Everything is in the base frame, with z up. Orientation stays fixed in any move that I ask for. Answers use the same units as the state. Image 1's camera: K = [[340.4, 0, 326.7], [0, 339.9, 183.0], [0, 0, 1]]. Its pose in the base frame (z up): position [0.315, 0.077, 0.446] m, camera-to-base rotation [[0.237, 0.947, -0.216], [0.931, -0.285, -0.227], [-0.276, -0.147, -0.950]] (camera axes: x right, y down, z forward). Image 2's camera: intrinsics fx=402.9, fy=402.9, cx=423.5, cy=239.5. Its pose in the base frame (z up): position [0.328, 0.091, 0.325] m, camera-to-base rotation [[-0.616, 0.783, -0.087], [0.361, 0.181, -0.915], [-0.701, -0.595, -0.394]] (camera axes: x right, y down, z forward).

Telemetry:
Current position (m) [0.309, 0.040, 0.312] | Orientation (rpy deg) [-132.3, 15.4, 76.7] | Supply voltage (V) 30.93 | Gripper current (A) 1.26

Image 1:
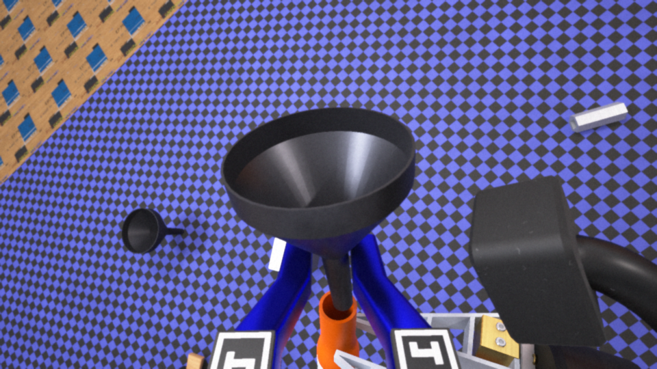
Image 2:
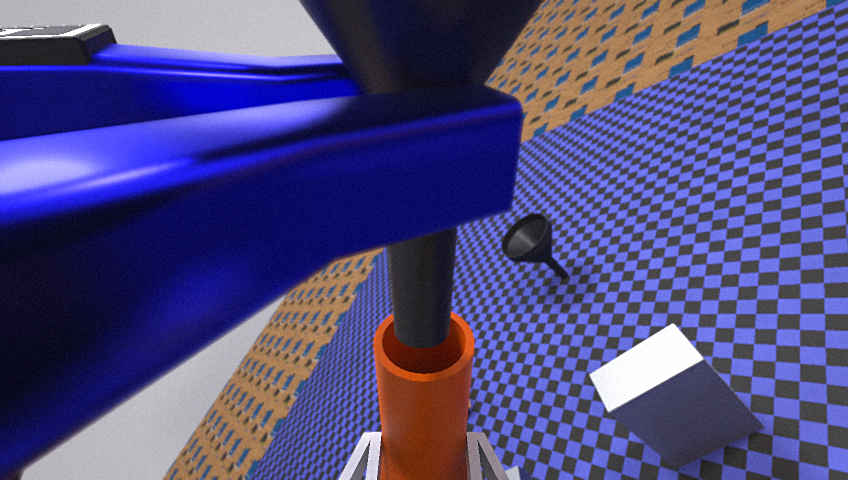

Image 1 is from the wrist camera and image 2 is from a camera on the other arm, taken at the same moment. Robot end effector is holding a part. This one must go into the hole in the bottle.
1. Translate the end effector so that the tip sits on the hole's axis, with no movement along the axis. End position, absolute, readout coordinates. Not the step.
[0.308, 0.038, 0.312]
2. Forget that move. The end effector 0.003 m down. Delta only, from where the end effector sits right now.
[0.000, 0.000, -0.003]
